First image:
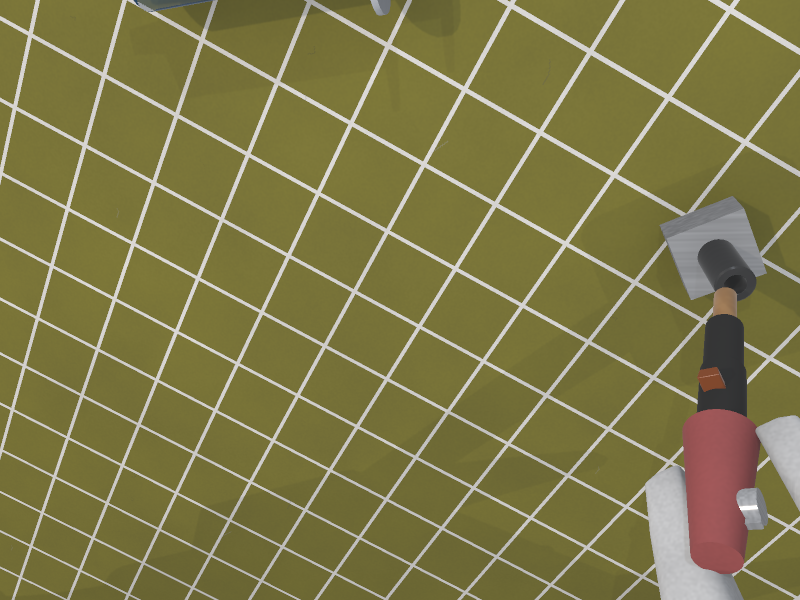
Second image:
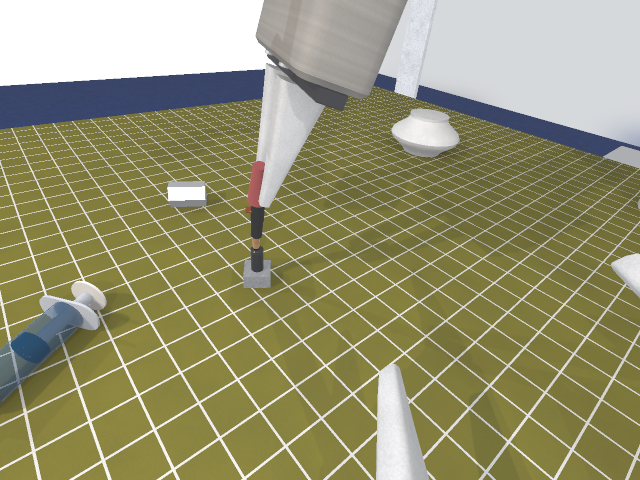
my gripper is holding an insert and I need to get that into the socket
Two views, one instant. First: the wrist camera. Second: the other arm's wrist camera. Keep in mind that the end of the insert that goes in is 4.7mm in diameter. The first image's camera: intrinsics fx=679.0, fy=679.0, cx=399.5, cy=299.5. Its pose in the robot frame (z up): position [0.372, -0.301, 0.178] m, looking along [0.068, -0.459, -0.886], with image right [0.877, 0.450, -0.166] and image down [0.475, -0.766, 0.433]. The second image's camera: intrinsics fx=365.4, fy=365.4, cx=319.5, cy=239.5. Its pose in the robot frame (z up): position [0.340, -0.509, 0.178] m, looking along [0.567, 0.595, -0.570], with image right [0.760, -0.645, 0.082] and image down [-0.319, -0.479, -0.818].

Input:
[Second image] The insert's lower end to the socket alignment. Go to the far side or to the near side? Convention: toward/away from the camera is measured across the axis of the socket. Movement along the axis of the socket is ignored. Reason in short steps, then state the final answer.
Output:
The second image: tip at (255, 246), socket at (257, 248)
The first image: tip at (725, 295), socket at (735, 284)
Let g be the gap along the axis, d the offset away from the second image's camera, and s the offset to the right in the second image
s ≈ -0.7 mm
In the second image it looks 1.5 mm out along the axis: 0.8 g + 0.59 d = 1.5
In the first image it looks -3.0 mm across the axis (right is positive): 0.99 d - 0.13 s = -3.0
Solving: g = 4.2 mm, d = -3.1 mm
So: Far side
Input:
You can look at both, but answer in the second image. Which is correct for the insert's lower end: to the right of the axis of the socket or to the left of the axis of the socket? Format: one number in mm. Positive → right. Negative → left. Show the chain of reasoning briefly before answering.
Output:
Tip at (255, 246), socket at (257, 248)
Gap along the axis ≈ 4.1 mm
Pushed straight in, it lands at (256, 251)
Its miss has a component of 1.0 px left
Scale that way ≈ 1.5 px/mm
Offset = 1.0 / 1.5 = 0.7 mm
So: -0.7
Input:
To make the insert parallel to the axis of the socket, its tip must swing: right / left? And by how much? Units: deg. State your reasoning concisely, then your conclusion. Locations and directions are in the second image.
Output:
Tip at (255, 246)
50 mm back along its center line: (258, 192)
If it were straight, that would be at (254, 177)
The difference has a component of 3.8 px right
At about 1.76 px/mm, that's 3.8 / 1.76 = 2.2 mm
Its tail end leans asin(2.2 / 50) = 3° that way, so its tip points left
So: 3 degrees right
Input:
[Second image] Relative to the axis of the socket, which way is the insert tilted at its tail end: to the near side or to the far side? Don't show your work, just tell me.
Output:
Near side
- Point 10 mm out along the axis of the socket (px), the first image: (748, 304)
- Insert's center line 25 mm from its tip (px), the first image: (723, 367)
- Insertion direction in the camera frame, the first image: [0.17, -0.43, 0.89]
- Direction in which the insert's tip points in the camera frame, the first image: [0.37, -0.56, 0.74]
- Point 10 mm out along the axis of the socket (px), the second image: (256, 236)
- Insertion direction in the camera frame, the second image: [-0.08, 0.82, 0.57]
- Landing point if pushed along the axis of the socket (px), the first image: (720, 288)
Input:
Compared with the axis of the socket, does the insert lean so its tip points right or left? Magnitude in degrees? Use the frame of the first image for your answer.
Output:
12 degrees right
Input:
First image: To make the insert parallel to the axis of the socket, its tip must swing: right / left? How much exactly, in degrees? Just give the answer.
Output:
12 degrees left
